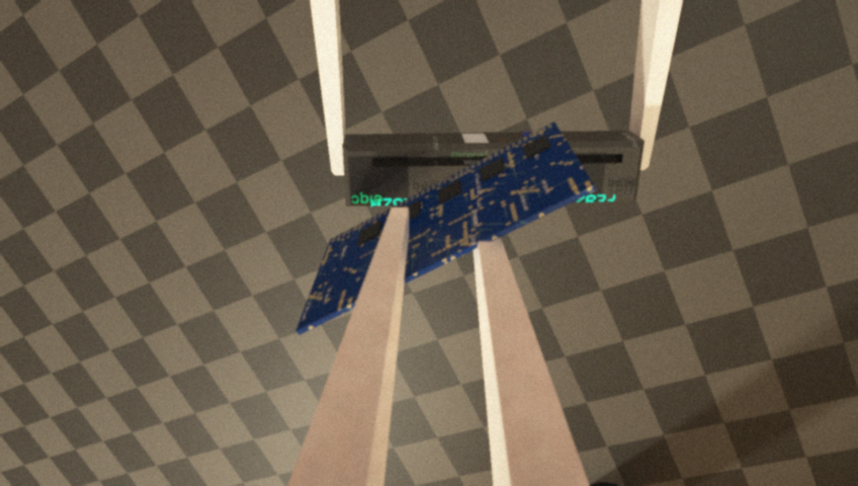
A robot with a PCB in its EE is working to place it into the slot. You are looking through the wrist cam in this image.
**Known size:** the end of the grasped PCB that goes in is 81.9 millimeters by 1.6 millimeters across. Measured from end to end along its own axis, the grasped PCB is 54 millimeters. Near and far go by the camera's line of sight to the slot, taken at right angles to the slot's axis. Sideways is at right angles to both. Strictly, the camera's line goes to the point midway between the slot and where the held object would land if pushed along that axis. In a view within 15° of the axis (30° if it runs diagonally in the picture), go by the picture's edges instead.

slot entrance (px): (498, 160)
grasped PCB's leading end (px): (437, 184)
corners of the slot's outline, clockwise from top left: (373, 157), (622, 153), (621, 163), (373, 167)
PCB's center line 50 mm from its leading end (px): (436, 258)
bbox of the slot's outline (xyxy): [373, 153, 622, 167]
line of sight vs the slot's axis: 19°
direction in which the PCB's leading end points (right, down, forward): [0.02, -0.45, 0.89]
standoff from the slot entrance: 9 mm
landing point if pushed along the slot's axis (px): (436, 176)
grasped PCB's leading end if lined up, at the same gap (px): (502, 168)
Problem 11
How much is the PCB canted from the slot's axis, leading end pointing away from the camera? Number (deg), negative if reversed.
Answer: -1
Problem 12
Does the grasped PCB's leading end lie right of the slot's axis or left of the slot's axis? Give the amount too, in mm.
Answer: left, 21 mm
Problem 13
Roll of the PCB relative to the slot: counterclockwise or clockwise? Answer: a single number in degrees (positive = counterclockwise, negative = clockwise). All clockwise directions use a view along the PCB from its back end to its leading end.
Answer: 30
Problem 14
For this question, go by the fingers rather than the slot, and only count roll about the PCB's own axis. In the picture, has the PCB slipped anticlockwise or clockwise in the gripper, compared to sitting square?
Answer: anticlockwise
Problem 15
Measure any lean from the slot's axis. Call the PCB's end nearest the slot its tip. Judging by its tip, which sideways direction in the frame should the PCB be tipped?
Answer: Left
